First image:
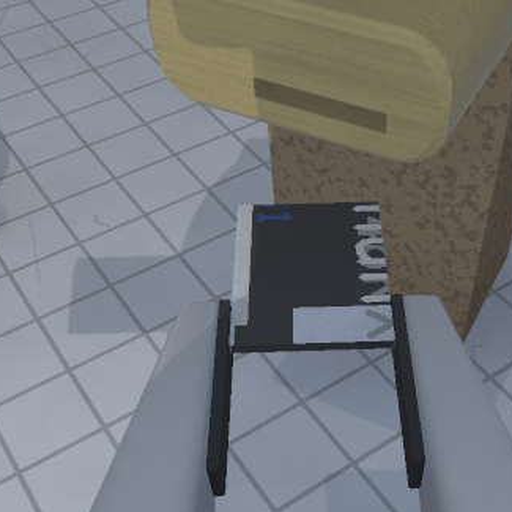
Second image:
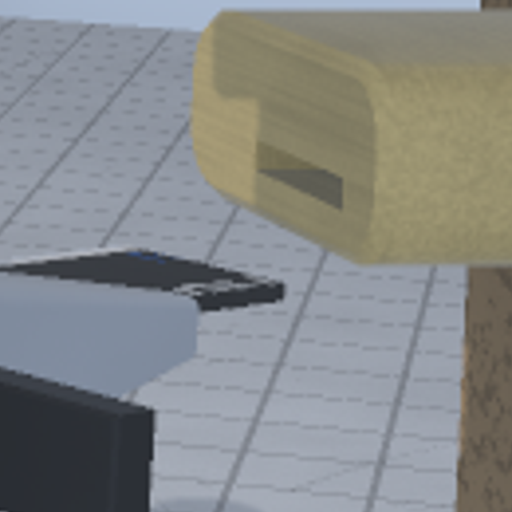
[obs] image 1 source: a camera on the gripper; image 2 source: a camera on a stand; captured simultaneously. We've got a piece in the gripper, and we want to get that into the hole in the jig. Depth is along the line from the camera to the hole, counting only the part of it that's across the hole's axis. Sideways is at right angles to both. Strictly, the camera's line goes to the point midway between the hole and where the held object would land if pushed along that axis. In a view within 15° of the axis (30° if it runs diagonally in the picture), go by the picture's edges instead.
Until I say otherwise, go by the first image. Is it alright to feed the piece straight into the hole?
No. Swing the piece's rear end 23° left and 18° away from the camera, pivoting on its leading end. Shift the piece 10 mm left and 6 mm towards the camera. Then slide it straight in.
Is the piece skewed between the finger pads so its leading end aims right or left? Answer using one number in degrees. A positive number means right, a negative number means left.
0
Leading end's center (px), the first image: [308, 207]
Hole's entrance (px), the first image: [318, 105]
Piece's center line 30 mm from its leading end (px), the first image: [312, 336]
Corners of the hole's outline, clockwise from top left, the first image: [252, 76], [387, 114], [385, 134], [254, 96]
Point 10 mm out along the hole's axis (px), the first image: [290, 136]
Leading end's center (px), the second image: [203, 272]
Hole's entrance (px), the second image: [297, 173]
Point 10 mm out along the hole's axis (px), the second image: [219, 174]
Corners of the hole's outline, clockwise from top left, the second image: [255, 138], [343, 178], [342, 210], [254, 169]
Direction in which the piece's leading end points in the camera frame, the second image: [0.76, 0.01, 0.65]
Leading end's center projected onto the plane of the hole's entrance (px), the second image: [309, 271]
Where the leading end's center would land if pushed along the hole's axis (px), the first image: [341, 164]
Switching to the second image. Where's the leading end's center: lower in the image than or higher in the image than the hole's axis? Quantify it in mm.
Lower, 11 mm
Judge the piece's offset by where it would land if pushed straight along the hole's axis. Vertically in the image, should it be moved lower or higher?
Higher
